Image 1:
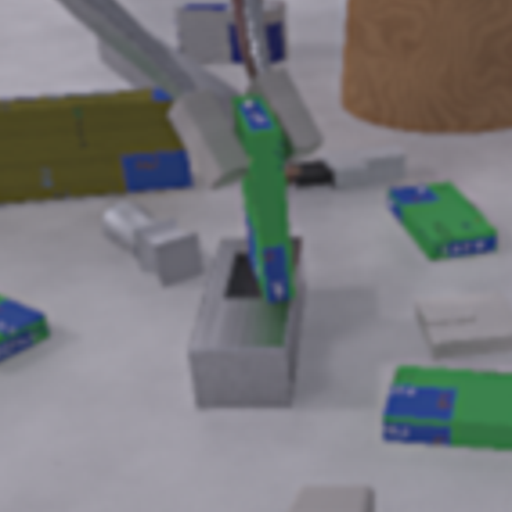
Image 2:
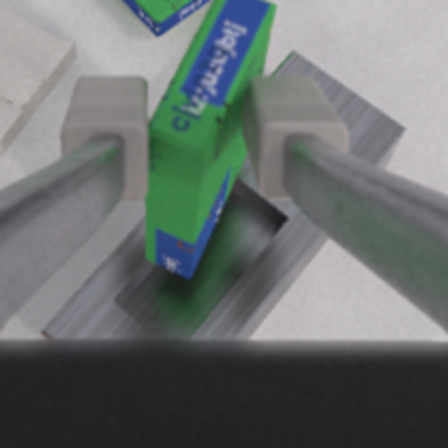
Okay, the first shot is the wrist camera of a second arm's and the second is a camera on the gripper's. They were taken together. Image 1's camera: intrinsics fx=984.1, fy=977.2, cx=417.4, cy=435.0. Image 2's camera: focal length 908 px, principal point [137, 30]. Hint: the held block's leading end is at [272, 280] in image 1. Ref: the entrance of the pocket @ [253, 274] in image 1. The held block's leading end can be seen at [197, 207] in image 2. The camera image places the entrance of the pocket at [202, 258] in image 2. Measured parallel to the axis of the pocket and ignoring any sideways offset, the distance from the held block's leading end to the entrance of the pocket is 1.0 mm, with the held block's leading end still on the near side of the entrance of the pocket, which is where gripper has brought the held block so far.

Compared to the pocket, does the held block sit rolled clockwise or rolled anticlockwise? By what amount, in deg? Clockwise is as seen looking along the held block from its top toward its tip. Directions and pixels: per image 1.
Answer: Anticlockwise, 16°
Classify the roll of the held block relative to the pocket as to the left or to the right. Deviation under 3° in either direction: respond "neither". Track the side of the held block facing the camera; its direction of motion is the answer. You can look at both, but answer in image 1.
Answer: Right
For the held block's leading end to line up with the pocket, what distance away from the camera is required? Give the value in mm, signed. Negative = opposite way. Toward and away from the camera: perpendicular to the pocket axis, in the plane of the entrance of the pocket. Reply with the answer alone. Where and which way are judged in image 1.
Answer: 6.9
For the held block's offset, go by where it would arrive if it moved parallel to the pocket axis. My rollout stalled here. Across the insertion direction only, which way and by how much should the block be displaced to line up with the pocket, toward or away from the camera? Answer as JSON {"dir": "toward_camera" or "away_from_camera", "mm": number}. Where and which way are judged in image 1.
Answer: {"dir": "away_from_camera", "mm": 6.9}
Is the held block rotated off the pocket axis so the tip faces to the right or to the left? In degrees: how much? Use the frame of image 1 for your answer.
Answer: 0°
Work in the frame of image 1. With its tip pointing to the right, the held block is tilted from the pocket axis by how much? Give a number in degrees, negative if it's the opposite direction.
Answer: 0
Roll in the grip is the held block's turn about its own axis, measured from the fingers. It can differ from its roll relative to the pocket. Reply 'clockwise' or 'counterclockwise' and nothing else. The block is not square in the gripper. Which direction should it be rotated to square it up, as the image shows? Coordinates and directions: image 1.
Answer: counterclockwise
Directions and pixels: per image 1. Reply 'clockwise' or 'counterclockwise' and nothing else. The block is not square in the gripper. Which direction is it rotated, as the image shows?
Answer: clockwise
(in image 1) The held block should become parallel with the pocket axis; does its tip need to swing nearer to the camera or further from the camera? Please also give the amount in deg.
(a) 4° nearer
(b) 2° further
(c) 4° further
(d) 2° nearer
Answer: a
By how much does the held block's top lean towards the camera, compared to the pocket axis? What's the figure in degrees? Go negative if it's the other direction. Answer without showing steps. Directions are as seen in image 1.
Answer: 4
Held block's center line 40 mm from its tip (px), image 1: [259, 147]
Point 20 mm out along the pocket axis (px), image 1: [246, 210]
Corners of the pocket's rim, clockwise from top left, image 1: [235, 252], [280, 251], [272, 298], [222, 299]
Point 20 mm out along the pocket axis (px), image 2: [203, 222]
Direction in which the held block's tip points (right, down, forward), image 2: [0.01, 0.54, 0.84]
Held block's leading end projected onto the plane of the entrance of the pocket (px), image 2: [197, 209]
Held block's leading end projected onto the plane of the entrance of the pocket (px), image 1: [272, 283]
